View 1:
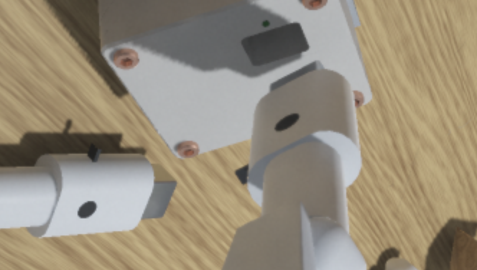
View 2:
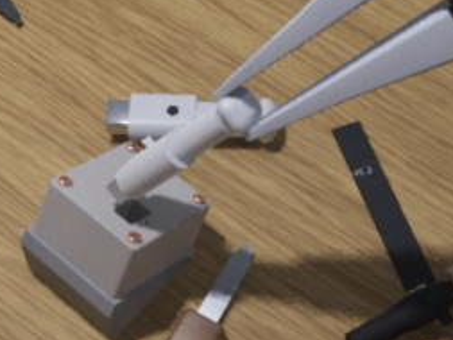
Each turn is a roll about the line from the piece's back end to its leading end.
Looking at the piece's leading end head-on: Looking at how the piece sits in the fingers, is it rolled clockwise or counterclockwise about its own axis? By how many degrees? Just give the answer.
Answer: 0°
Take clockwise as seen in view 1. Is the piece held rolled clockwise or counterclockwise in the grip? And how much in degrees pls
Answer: 0°
